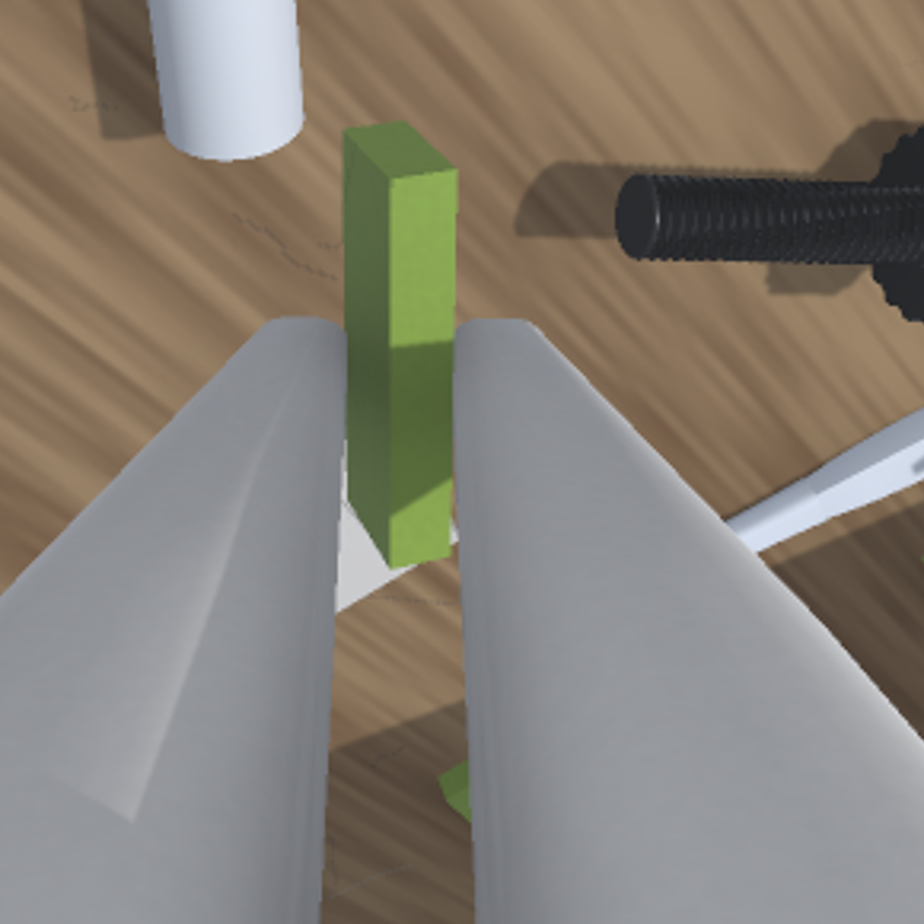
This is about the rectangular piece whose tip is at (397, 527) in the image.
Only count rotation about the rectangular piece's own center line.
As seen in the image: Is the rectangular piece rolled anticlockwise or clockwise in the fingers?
anticlockwise
